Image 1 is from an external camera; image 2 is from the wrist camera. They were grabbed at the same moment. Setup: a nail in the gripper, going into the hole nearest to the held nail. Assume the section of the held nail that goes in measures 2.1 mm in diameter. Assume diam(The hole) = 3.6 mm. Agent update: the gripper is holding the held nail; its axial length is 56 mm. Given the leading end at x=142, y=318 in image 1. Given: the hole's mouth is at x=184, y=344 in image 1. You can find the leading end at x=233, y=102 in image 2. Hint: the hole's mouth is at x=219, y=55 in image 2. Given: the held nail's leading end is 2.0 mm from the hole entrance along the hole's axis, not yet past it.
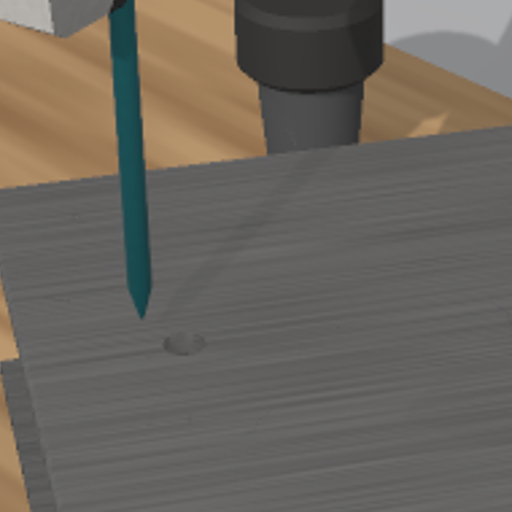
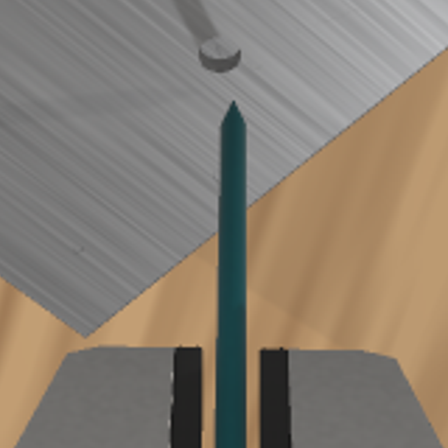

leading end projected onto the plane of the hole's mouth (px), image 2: x=233, y=87
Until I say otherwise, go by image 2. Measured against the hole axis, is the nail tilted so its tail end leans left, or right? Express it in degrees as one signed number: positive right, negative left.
0
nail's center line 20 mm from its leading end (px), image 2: x=232, y=269
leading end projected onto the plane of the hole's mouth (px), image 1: x=143, y=339
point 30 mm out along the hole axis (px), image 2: x=213, y=311
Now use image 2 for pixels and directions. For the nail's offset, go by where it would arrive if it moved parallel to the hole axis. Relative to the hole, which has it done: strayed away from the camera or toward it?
away
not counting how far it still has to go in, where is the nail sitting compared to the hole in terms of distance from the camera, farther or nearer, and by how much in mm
farther, 3.4 mm
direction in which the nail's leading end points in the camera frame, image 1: [0.01, 0.86, 0.50]
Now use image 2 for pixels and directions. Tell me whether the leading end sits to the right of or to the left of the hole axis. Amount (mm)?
right, 1.2 mm
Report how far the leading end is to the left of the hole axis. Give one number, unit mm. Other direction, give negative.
-1.2
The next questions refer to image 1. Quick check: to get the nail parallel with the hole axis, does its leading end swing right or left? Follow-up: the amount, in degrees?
0 degrees
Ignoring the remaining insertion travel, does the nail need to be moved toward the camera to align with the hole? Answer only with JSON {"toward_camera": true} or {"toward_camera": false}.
{"toward_camera": true}
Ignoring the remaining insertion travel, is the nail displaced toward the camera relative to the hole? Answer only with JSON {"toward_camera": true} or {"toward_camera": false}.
{"toward_camera": false}
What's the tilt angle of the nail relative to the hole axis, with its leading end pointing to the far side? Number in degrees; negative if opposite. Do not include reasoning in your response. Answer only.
0
